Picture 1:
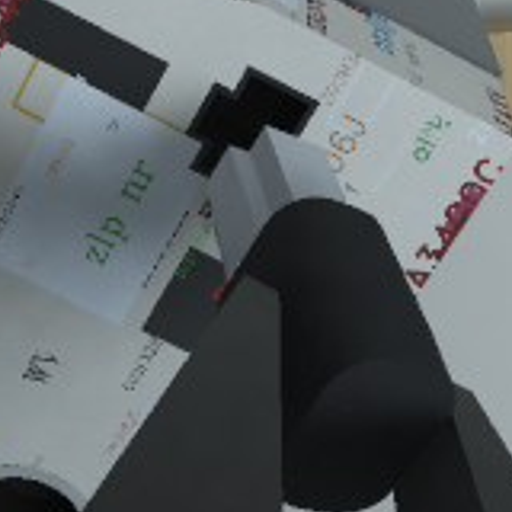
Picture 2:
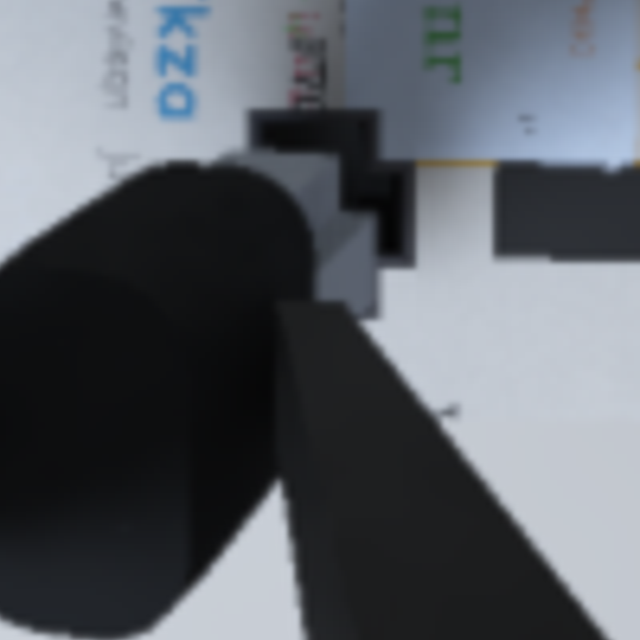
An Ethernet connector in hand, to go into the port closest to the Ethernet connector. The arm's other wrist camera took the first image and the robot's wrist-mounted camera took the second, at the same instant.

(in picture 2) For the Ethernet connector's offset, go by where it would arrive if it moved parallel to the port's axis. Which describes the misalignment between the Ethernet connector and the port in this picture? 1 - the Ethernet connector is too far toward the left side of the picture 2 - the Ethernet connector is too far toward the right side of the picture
1
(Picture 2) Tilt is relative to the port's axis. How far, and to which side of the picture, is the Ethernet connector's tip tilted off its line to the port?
15.6° to the right
